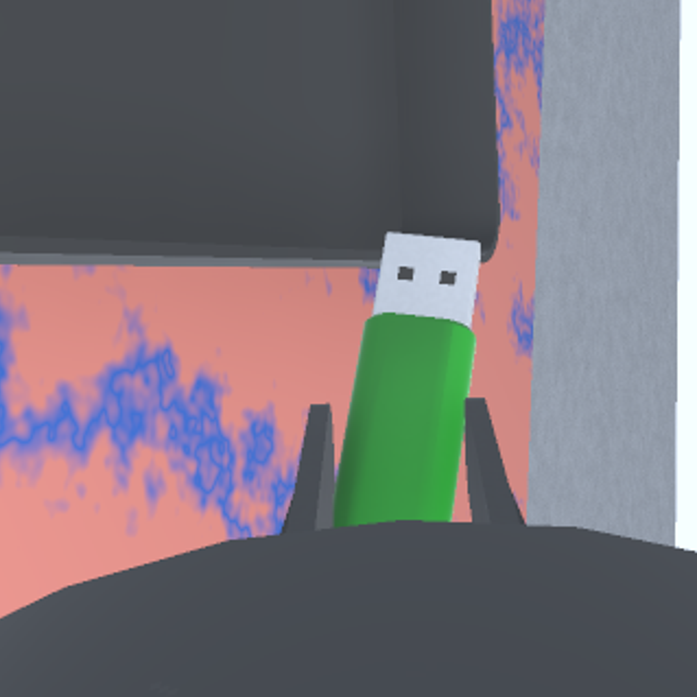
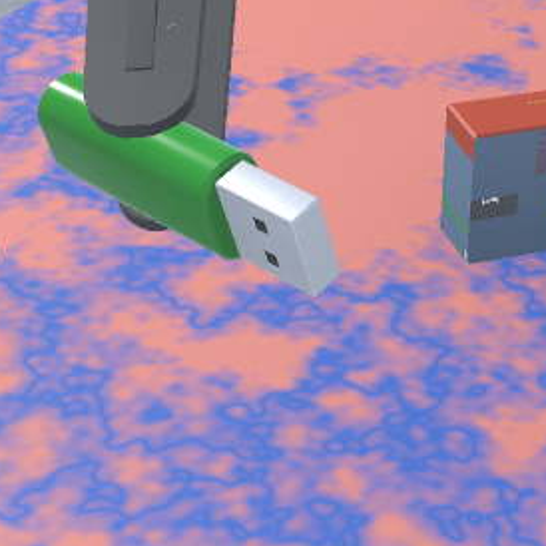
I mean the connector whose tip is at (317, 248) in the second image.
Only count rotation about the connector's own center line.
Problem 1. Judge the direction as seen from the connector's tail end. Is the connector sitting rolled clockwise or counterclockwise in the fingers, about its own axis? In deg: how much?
Counterclockwise, 3°
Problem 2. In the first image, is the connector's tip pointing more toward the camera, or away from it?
Away
